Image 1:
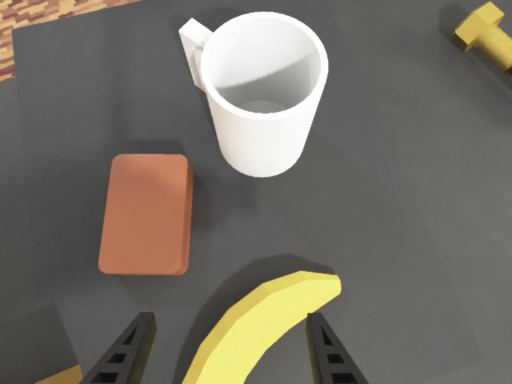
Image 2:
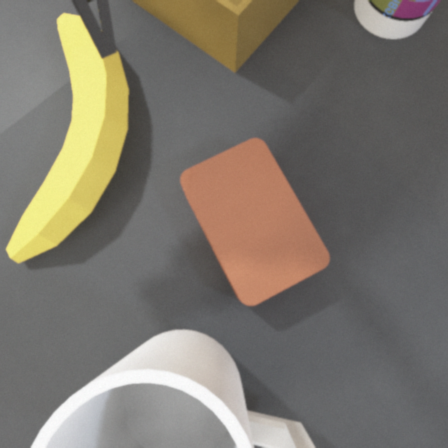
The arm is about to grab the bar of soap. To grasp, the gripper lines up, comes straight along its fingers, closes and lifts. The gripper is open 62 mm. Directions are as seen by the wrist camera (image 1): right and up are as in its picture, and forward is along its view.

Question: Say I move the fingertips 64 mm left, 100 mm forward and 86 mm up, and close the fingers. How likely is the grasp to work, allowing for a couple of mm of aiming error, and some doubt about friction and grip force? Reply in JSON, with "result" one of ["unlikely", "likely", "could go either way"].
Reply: {"result": "unlikely"}

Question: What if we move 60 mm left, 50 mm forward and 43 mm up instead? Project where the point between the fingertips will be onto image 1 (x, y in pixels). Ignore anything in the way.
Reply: [132, 210]

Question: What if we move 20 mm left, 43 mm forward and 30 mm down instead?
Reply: [200, 346]

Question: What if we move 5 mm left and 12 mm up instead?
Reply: [217, 292]

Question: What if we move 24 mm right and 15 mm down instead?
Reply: [289, 356]
